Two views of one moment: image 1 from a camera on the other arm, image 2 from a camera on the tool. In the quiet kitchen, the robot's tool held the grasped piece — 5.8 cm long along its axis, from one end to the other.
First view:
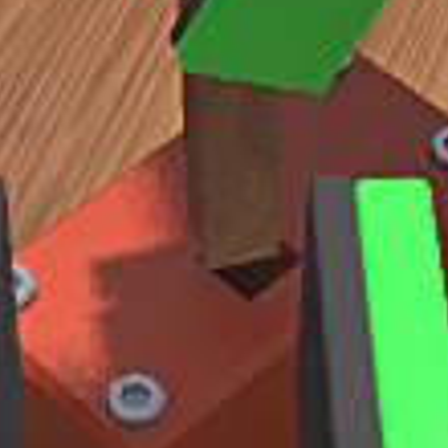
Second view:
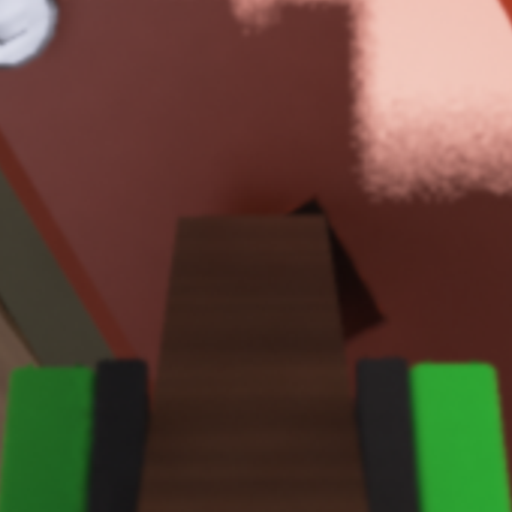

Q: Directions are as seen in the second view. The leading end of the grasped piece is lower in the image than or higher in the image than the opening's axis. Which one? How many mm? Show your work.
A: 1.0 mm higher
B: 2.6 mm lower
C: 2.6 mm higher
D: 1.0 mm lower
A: Leading end at [251, 287], opening at [287, 294]
Gap along the axis ≈ 7.9 mm
Pushed straight in, it lands at [251, 254]
Its miss has a component of 40.2 px up in the image
Scale that way ≈ 15.73 px/mm
Offset = 40.2 / 15.73 = 2.6 mm
=> C

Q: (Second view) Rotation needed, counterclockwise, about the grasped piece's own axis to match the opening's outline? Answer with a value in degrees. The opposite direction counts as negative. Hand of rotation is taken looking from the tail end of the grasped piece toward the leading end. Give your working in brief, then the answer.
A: Across its leading end, its midline runs from [178, 287] to [324, 286]
Matched to the opening, that would run from [188, 321] to [315, 251]
So it's rolled about 29° clockwise
=> 29

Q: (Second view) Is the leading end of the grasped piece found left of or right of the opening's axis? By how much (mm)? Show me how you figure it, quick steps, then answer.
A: Leading end at [251, 287], opening at [287, 294]
Gap along the axis ≈ 7.9 mm
Pushed straight in, it lands at [251, 254]
Its miss has a component of 36.3 px left
Scale that way ≈ 16.22 px/mm
Offset = 36.3 / 16.22 = 2.2 mm
=> left, 2.2 mm

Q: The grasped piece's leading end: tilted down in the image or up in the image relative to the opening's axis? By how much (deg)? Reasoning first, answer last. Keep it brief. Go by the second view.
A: Leading end at [251, 287]
30 mm back along its center line: [252, 455]
If it were straight, that would be at [252, 455]
The difference has a component of 0.0 px down in the image
At about 20.88 px/mm, that's 0.0 / 20.88 = 0.0 mm
Its tail end leans asin(0.0 / 30) = 0° that way
=> 0°
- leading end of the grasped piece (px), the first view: [232, 234]
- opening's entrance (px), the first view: [249, 257]
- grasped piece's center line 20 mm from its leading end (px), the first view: [230, 115]
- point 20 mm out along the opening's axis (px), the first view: [248, 145]
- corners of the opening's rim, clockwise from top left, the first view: [195, 257], [250, 216], [303, 258], [248, 300]
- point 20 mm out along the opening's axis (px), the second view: [293, 391]
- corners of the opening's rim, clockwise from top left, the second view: [189, 268], [315, 198], [385, 320], [260, 388]
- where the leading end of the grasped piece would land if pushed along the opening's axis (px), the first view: [233, 276]
